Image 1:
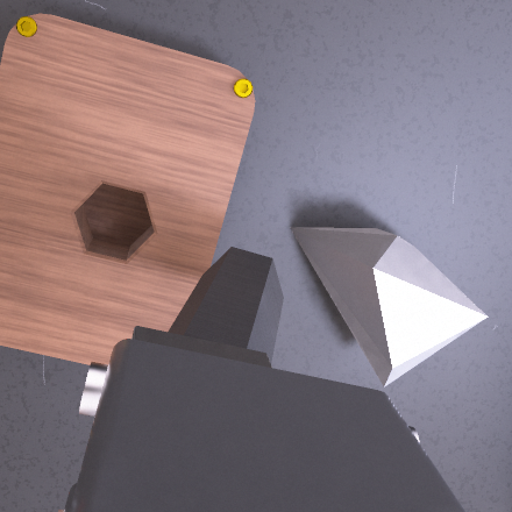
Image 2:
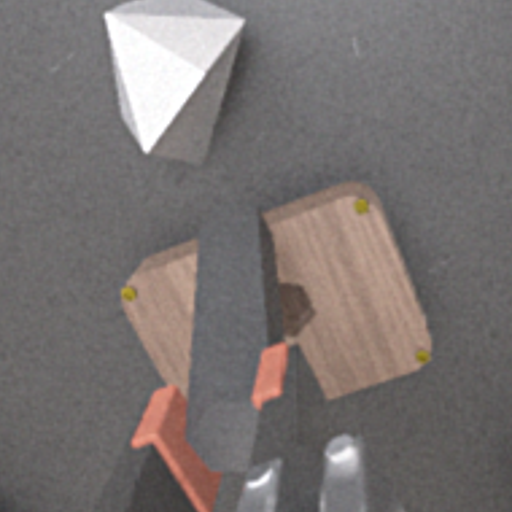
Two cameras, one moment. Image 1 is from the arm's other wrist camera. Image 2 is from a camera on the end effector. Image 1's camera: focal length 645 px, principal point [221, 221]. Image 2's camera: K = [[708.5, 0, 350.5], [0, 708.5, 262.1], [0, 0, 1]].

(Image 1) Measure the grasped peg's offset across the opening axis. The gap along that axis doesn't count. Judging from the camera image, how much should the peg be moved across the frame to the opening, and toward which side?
39.9 mm toward the left

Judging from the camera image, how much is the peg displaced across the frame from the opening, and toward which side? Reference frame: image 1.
39.9 mm toward the right

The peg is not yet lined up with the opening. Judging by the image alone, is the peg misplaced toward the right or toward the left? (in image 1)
Toward the right

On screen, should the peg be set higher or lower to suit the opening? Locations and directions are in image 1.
higher

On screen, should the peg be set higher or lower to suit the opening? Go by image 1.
higher

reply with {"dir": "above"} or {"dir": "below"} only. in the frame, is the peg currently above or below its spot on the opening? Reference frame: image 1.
{"dir": "below"}

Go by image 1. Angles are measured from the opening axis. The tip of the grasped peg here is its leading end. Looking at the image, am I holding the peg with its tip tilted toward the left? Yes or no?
No

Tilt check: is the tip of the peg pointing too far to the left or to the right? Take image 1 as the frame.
right

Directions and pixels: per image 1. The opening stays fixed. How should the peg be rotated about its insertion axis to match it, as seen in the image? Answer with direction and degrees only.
clockwise 2 degrees

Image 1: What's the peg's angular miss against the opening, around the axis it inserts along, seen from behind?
2 degrees counterclockwise
